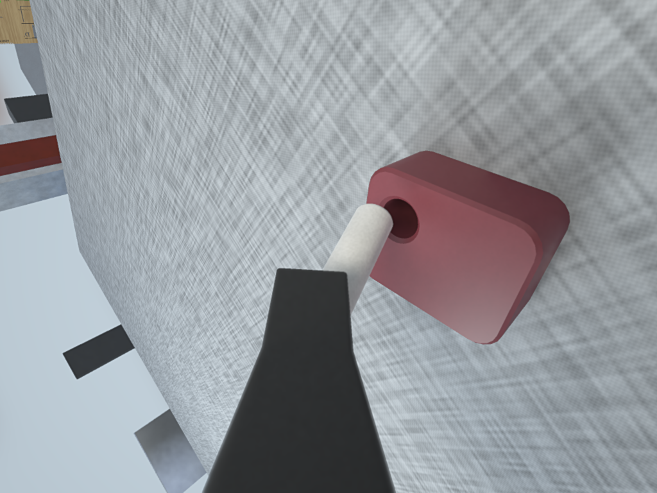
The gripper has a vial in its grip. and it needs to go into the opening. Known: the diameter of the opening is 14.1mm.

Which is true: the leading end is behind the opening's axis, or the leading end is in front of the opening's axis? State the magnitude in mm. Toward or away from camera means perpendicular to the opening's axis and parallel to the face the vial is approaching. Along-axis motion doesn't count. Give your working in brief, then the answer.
Leading end at [374, 217], opening at [397, 220]
Gap along the axis ≈ 11.8 mm
Pushed straight in, it lands at [397, 204]
Its miss has a component of 7.7 px toward the viewer
Scale that way ≈ 2.37 px/mm
Offset = 7.7 / 2.37 = 3.2 mm
So: In front, 3.2 mm
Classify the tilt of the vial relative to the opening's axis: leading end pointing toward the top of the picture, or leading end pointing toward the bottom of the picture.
Up
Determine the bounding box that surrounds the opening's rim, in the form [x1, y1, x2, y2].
[380, 199, 415, 240]
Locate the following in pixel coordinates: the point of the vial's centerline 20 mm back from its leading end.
[349, 266]
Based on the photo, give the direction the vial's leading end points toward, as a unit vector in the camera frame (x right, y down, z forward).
[0.42, -0.72, 0.54]
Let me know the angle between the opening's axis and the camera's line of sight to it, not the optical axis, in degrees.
41°
